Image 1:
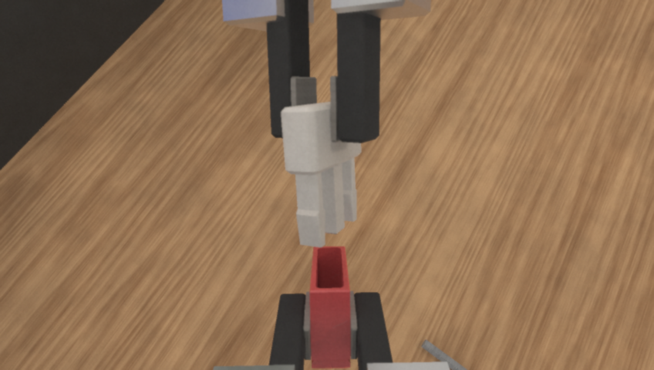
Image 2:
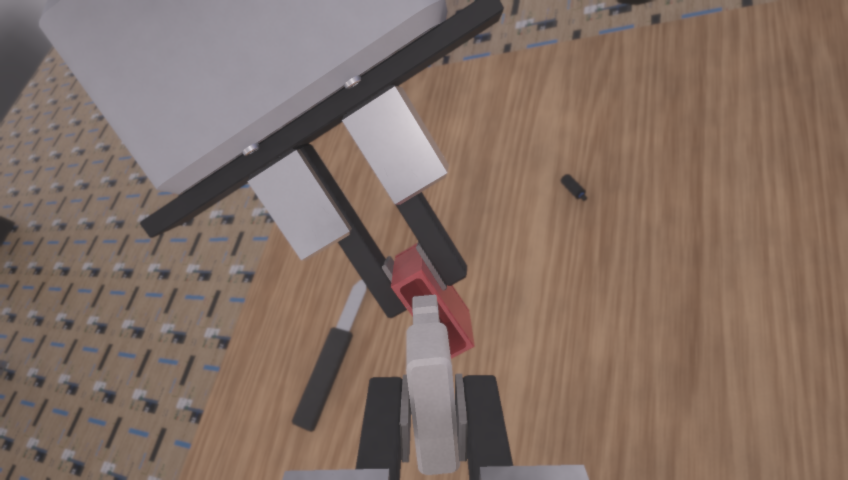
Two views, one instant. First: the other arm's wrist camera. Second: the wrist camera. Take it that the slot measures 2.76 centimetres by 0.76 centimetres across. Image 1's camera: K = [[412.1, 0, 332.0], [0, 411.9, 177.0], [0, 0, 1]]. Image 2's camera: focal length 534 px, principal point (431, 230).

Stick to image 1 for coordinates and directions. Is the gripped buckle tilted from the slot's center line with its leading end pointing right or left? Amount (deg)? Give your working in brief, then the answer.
Leading end at (330, 230)
30 mm back along its center line: (324, 124)
If it were straight, that would be at (329, 124)
The difference has a component of 4.3 px left
At about 3.74 px/mm, that's 4.3 / 3.74 = 1.1 mm
Its tail end leans asin(1.1 / 30) = 2° that way, so its leading end points right
Final answer: right, 2°
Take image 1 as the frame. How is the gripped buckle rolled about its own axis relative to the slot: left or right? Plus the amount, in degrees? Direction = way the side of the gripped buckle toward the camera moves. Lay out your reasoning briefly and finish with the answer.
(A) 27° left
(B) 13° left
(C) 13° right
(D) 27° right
Across its leading end, its midline runs from (320, 229) to (340, 232)
Matched to the slot, that would run from (319, 231) to (341, 230)
So it's rolled about 27° left
Final answer: A
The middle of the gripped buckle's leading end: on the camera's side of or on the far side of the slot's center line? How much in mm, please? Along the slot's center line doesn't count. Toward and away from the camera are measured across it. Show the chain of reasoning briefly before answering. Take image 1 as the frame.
Image 1: leading end at (330, 230), slot at (329, 265)
Image 2: leading end at (428, 334), slot at (433, 318)
Let g be the gap along the axis, d the offset away from image 1's camera, and s the offset to the right in image 1
s ≈ 0.5 mm
In image 1 it looks 9.7 mm out along the axis: 0.91 g + 0.42 d = 9.7
In image 2 it looks 4.3 mm out along the axis: 0.51 g + 0.75 d + 0.43 s = 4.3
Solving: g = 11.9 mm, d = -2.6 mm
Final answer: camera's side, 2.6 mm
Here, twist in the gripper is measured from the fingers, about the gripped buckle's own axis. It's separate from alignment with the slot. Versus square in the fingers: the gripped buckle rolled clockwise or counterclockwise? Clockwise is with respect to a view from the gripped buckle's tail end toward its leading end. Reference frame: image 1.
counterclockwise
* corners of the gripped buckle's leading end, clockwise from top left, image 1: (299, 244), (338, 216), (357, 218), (321, 247)
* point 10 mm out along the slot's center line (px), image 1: (329, 233)
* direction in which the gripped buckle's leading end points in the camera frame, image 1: [0.05, 0.97, 0.22]
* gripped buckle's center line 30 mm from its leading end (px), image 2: (433, 405)
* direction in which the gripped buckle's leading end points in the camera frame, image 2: [-0.04, -0.34, 0.94]
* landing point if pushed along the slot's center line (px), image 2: (428, 312)
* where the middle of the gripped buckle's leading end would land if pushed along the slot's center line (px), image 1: (331, 269)
